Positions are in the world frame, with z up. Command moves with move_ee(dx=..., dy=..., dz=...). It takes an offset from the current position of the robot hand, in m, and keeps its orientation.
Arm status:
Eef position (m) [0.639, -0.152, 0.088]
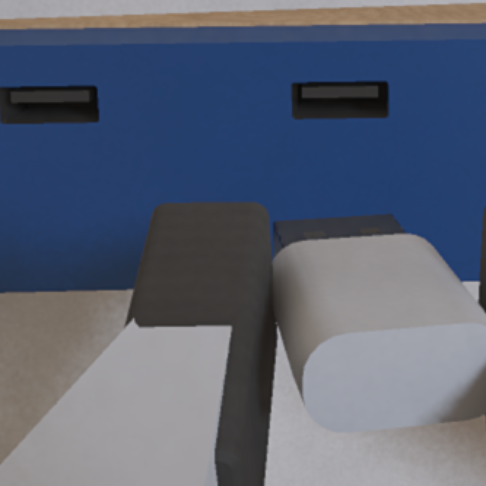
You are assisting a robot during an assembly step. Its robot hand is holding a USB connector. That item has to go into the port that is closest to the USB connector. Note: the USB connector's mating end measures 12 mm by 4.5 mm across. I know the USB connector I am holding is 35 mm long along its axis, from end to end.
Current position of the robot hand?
[0.639, -0.152, 0.088]

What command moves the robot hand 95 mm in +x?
move_ee(dx=0.095, dy=0.000, dz=0.000)
